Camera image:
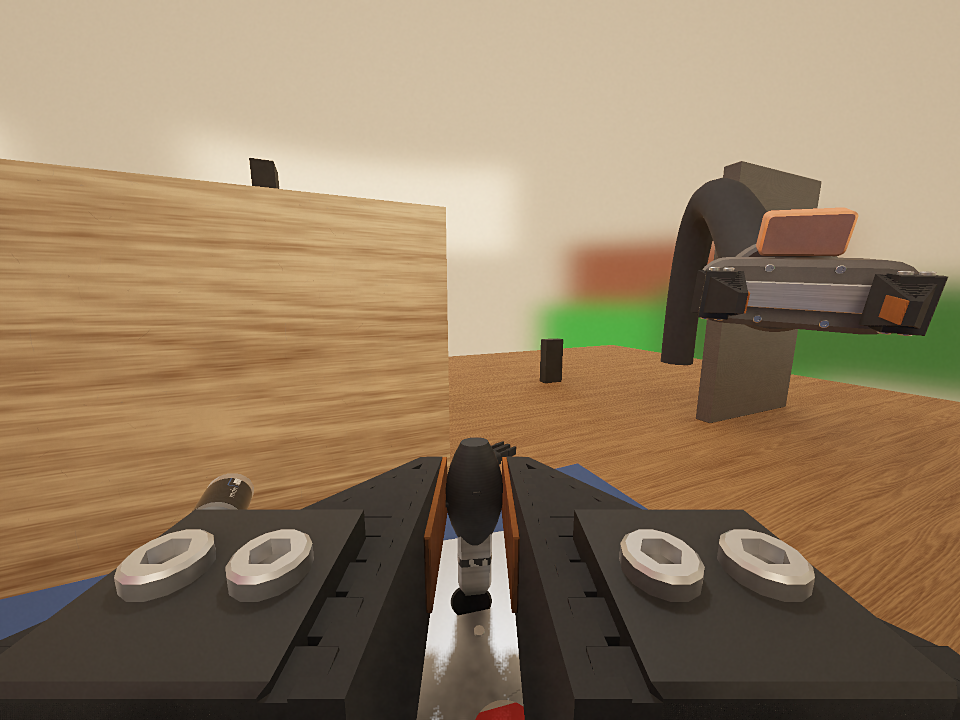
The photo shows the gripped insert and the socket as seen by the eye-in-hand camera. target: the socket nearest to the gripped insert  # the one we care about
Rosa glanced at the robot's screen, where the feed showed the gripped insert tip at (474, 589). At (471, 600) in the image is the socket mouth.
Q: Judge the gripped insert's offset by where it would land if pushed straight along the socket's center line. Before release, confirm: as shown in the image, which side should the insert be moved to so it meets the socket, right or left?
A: Left
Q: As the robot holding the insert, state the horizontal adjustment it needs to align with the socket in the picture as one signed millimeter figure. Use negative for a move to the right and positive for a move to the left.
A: +0.7 mm
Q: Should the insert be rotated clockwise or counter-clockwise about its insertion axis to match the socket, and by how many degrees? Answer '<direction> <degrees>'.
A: counter-clockwise 7
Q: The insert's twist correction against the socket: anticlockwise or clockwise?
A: The twist correction is anticlockwise.
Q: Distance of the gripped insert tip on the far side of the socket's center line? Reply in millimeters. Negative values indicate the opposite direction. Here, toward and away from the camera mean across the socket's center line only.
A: 0.9
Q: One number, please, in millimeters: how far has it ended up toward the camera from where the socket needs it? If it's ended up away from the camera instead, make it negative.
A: -0.9 mm
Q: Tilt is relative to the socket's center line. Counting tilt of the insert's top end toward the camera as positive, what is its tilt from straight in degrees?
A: 5°
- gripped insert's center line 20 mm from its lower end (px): (474, 507)
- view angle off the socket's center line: 45°
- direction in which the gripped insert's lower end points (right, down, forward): [0.00, 0.96, 0.26]
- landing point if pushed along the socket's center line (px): (474, 596)
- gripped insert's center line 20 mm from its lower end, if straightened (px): (474, 501)
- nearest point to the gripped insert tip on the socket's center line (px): (471, 592)
